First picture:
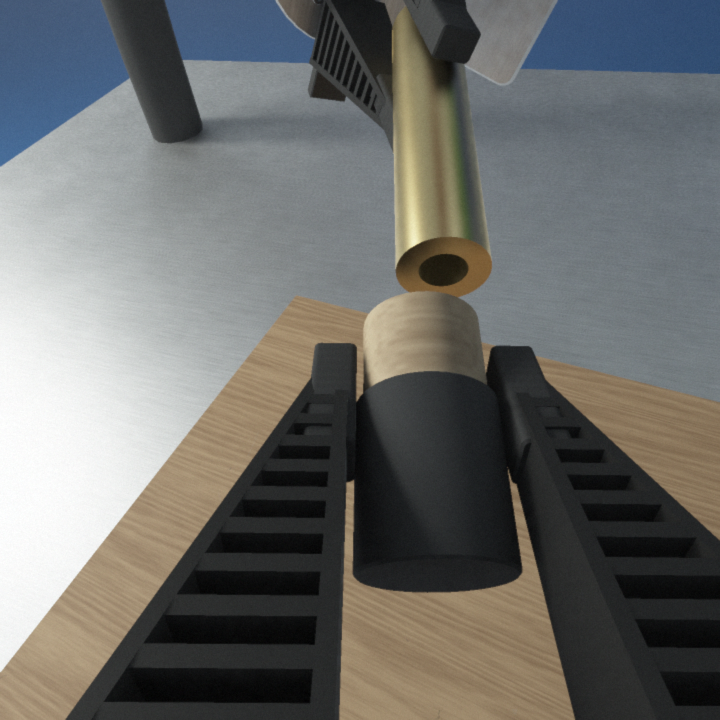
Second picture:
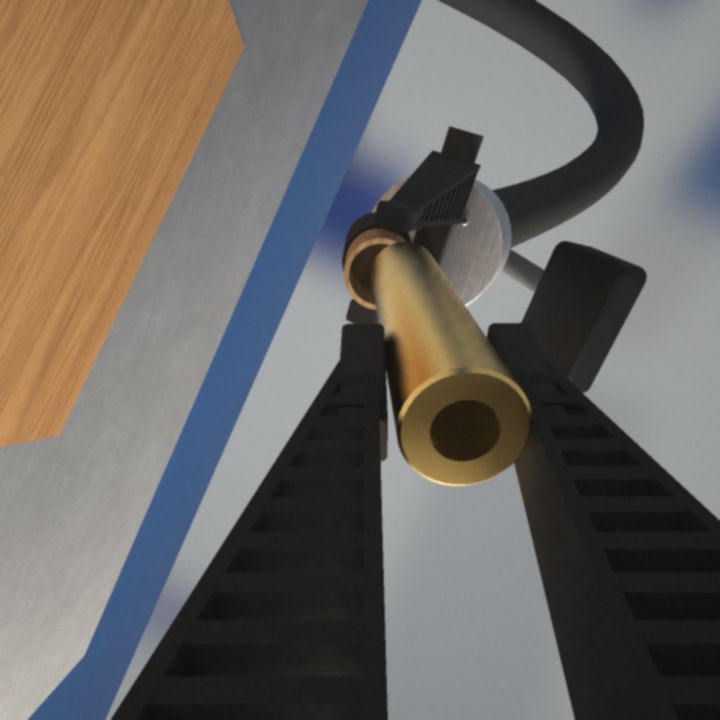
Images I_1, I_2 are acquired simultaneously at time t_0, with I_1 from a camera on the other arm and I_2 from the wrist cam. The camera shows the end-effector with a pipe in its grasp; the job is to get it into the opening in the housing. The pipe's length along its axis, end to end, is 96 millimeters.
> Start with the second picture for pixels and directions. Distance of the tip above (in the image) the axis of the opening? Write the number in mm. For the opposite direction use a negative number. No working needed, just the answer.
3

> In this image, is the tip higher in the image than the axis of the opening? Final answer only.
Yes
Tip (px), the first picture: [443, 270]
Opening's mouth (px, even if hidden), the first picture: [420, 328]
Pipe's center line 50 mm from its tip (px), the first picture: [432, 126]
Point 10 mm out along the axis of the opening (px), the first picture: [418, 292]
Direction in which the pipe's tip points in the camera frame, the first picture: [-0.02, 0.85, -0.52]
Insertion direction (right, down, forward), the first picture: [-0.01, 0.84, -0.55]
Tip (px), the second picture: [403, 274]
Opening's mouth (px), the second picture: [380, 275]
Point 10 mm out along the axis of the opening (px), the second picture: [380, 282]
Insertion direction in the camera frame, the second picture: [0.01, -0.39, 0.92]
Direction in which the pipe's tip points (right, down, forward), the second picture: [-0.03, -0.39, 0.92]
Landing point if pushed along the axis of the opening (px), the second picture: [401, 266]
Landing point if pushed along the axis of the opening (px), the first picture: [447, 311]
